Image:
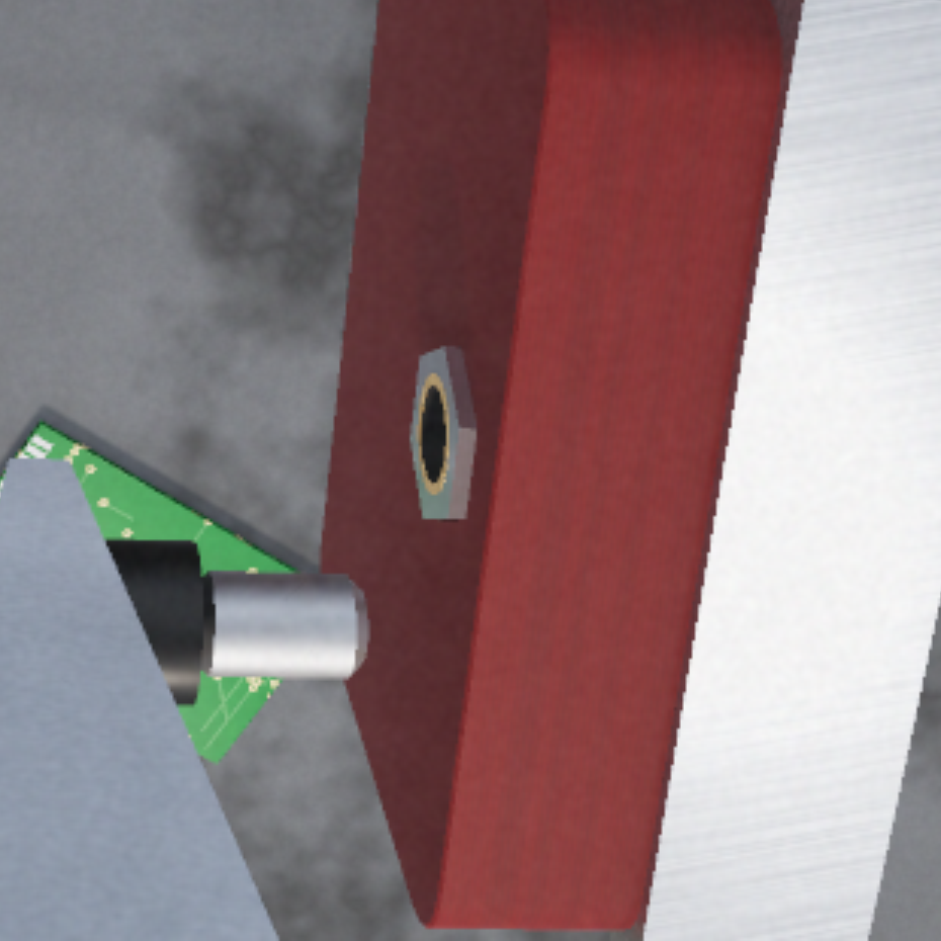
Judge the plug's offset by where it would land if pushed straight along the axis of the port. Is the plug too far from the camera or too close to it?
Too close to the camera, by 5.7 mm.
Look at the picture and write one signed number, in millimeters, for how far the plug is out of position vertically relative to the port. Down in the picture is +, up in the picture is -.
+16.1 mm
